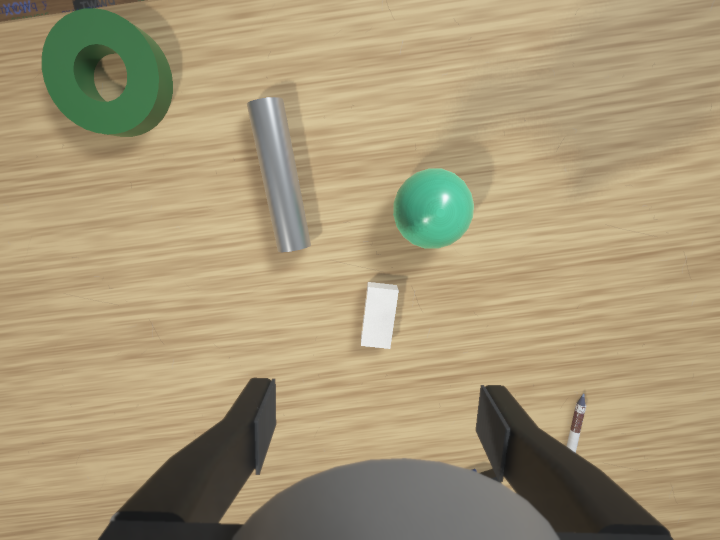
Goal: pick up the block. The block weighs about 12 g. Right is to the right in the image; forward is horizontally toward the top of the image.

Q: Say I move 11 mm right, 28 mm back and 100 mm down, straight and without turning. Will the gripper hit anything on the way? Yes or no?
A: No

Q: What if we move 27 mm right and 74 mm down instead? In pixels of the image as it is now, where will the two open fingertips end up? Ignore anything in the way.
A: [350, 329] and [487, 333]

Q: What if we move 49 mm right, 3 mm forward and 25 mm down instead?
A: [399, 364] and [572, 370]
